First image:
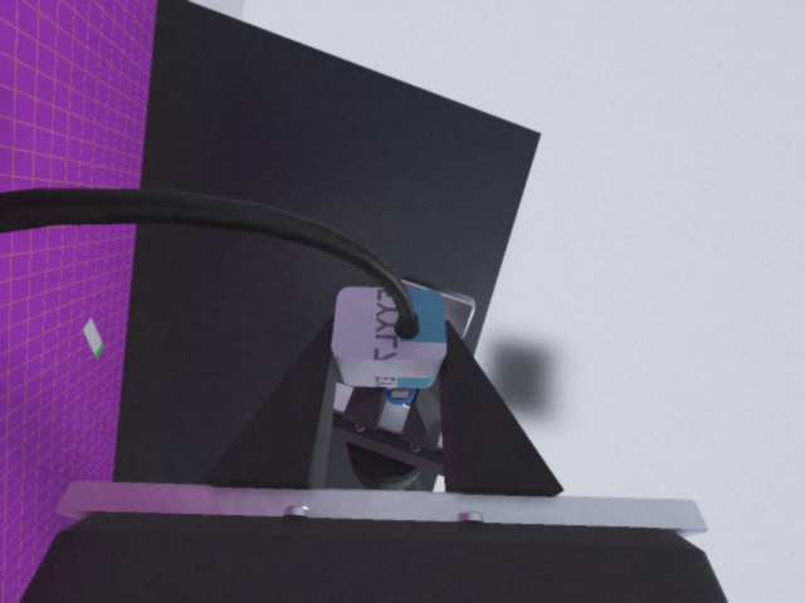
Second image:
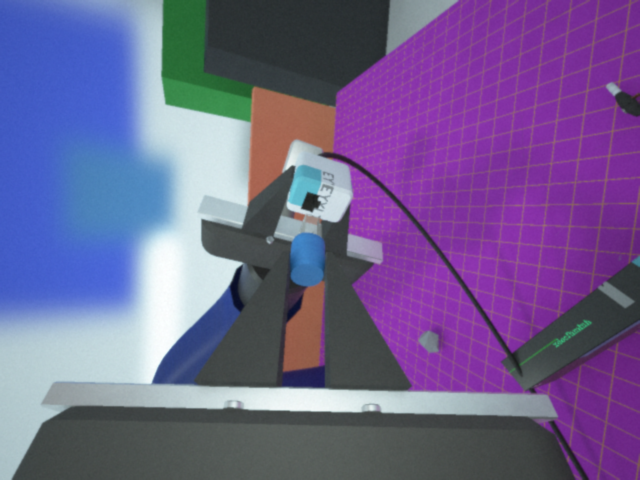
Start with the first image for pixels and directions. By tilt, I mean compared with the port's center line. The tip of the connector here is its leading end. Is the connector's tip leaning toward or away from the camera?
It's leaning toward the camera.

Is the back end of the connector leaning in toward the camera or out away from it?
away
